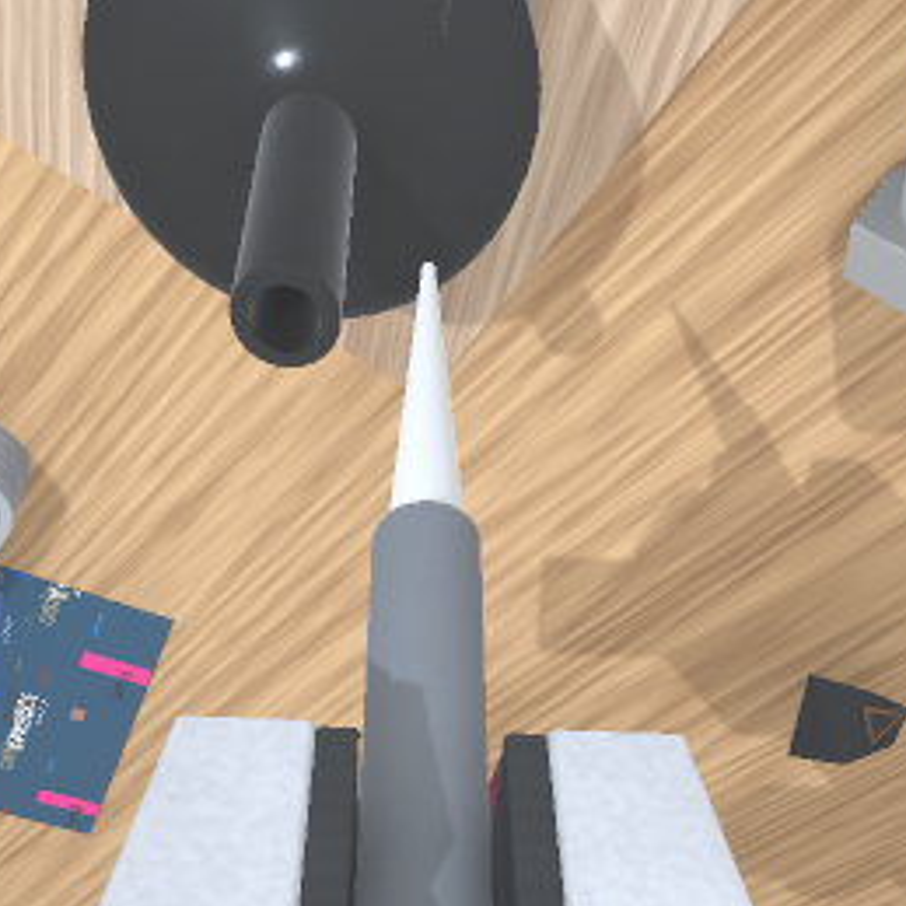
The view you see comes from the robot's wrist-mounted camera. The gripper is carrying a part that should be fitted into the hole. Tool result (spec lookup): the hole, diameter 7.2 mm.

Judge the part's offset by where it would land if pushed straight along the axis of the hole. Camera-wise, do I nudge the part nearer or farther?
farther
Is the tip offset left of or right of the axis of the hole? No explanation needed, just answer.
right
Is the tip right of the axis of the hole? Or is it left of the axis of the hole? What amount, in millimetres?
13.1 mm right
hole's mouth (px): (285, 319)
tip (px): (428, 268)
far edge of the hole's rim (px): (284, 352)
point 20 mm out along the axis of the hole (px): (268, 442)
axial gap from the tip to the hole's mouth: 6.4 mm
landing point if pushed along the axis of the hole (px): (428, 233)
